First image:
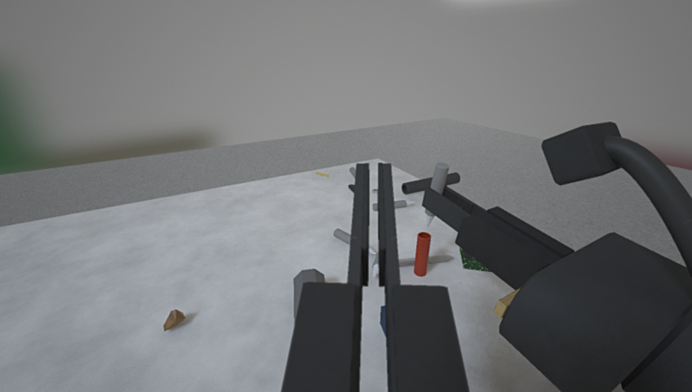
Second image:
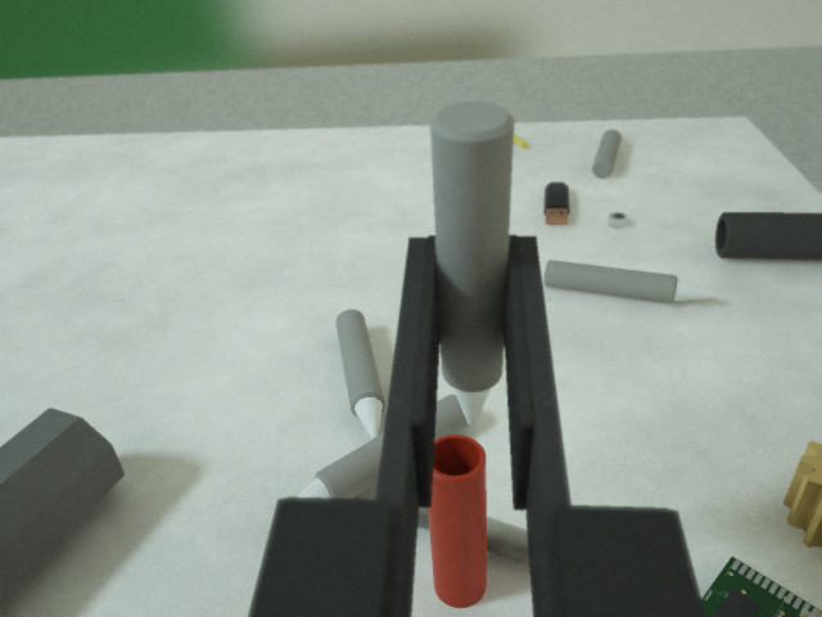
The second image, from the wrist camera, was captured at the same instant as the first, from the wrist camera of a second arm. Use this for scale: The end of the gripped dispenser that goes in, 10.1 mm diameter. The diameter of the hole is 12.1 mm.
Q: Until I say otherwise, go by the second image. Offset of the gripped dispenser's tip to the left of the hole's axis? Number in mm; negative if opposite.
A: -4.2
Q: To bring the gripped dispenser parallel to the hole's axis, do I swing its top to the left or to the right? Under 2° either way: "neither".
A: neither
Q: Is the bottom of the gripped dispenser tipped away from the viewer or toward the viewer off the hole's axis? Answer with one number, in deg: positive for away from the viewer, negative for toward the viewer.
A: 7.0
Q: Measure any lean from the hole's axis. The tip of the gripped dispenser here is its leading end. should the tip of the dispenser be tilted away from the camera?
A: no
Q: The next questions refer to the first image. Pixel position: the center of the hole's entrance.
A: (424, 235)
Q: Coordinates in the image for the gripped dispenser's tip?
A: (427, 226)
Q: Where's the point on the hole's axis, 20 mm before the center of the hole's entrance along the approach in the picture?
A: (426, 219)
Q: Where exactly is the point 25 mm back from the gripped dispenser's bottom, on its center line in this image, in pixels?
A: (432, 206)
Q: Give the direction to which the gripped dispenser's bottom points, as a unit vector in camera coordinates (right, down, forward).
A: [-0.05, 0.86, 0.51]
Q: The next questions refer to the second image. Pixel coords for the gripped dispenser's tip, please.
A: (472, 422)
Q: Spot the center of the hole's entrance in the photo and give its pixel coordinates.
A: (454, 456)
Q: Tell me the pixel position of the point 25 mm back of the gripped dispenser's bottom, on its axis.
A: (472, 344)
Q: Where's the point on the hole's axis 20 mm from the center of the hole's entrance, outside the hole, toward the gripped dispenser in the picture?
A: (452, 392)
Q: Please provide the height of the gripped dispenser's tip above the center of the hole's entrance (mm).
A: 10.3
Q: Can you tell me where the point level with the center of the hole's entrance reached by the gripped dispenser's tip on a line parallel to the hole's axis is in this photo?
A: (472, 453)
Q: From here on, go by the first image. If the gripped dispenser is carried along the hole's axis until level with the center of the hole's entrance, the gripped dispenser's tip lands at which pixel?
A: (426, 234)
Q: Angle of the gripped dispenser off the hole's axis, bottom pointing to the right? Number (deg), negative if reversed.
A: -5.6
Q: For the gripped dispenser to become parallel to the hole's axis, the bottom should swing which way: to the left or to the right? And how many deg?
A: 5.6° right
